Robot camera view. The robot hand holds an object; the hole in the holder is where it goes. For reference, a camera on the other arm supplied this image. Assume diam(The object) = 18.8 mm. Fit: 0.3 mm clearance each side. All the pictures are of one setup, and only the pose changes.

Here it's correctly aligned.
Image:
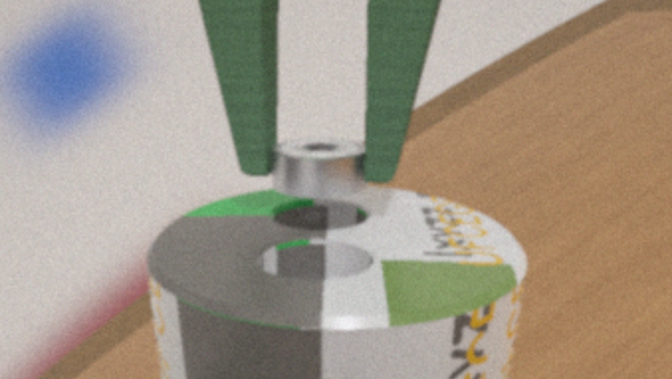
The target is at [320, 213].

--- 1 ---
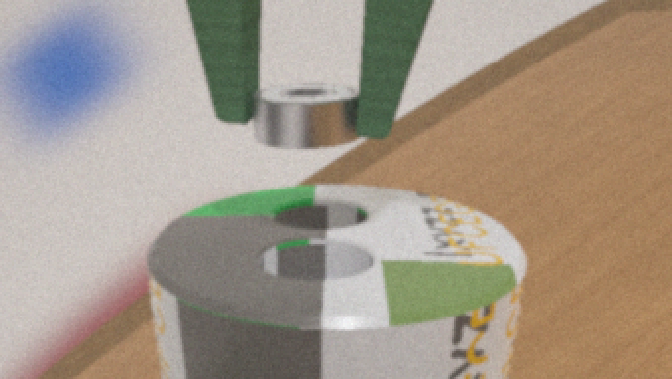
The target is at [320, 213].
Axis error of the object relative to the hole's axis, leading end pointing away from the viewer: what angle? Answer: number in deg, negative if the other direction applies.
3
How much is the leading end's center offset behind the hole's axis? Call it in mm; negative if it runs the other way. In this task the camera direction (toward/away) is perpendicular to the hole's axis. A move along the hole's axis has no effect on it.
-12.0

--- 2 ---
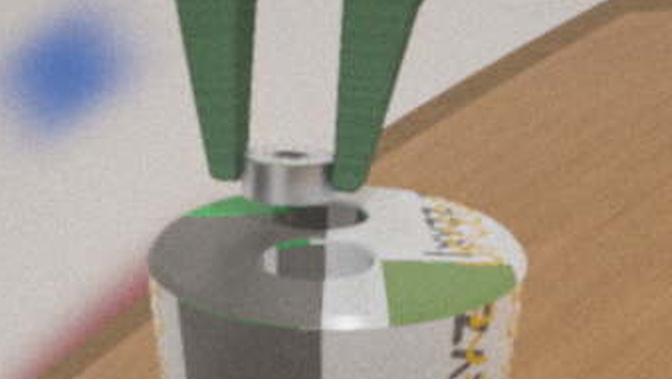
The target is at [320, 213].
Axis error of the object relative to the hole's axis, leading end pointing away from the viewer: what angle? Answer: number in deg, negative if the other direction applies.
-2
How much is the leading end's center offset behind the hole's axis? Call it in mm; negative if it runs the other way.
-1.1

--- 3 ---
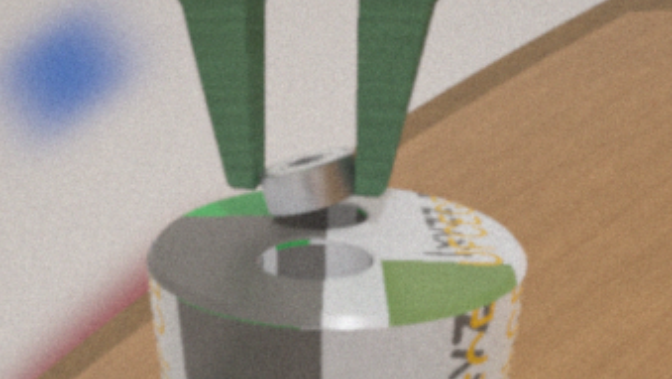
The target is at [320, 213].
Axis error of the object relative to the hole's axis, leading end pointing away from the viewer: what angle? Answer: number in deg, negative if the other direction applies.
-4
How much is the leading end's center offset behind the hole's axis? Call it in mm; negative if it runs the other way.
-3.6
